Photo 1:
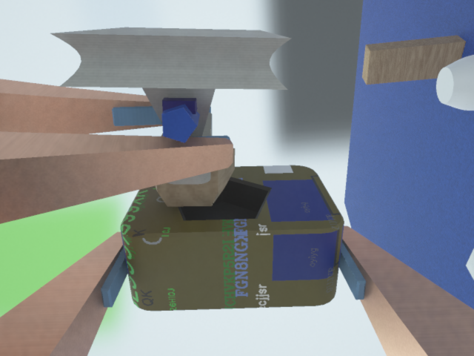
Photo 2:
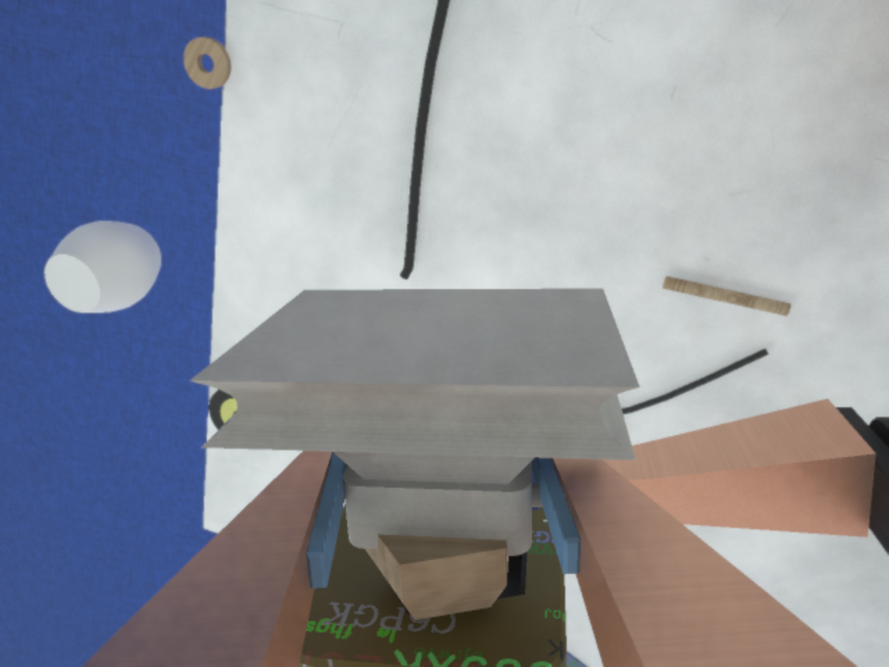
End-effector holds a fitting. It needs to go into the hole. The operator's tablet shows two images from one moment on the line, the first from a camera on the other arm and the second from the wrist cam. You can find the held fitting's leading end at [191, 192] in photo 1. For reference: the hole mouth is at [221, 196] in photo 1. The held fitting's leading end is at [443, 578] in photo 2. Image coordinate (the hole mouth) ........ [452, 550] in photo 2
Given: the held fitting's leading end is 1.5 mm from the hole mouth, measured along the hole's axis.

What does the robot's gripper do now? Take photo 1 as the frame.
Move the fitting 9 mm right. Then push it straight in.
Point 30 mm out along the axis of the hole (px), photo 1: [218, 103]
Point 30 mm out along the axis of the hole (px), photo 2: [445, 413]
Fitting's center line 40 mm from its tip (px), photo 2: [433, 374]
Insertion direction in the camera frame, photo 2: [0.05, 0.94, 0.33]
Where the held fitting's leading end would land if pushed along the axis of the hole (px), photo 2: [444, 585]
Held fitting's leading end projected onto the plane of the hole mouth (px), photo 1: [191, 196]

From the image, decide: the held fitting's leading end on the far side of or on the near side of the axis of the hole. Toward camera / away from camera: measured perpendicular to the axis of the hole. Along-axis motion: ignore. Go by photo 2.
Near side

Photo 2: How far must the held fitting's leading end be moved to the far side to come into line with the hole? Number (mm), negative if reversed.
+9

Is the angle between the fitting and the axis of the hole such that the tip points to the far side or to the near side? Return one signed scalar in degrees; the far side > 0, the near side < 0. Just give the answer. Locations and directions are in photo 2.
-2

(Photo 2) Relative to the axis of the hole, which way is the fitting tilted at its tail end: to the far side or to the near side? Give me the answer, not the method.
Far side
